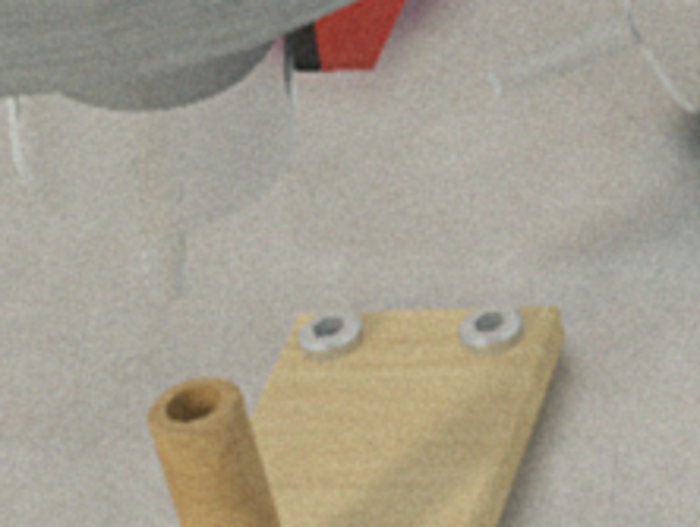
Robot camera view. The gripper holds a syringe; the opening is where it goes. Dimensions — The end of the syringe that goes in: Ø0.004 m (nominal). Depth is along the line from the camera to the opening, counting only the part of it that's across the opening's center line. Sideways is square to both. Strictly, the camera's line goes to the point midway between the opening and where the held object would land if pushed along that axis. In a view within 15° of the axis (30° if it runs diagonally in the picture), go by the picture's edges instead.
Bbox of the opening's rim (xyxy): [165, 386, 221, 422]
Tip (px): (166, 289)
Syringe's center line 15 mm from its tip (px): (159, 173)
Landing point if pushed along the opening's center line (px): (199, 394)
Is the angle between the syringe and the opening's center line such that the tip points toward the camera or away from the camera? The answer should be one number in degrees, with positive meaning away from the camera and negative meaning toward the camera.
15.4
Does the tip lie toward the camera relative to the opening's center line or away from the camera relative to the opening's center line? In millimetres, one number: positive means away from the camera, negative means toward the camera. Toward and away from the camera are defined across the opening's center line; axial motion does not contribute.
1.1
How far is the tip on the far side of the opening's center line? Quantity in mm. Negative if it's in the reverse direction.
1.1
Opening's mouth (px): (193, 404)
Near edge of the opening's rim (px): (198, 419)
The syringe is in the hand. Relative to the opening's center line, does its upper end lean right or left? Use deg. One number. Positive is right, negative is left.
8.2
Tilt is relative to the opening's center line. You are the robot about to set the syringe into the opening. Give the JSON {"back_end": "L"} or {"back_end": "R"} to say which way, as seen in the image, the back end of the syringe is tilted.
{"back_end": "R"}
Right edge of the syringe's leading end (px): (185, 284)
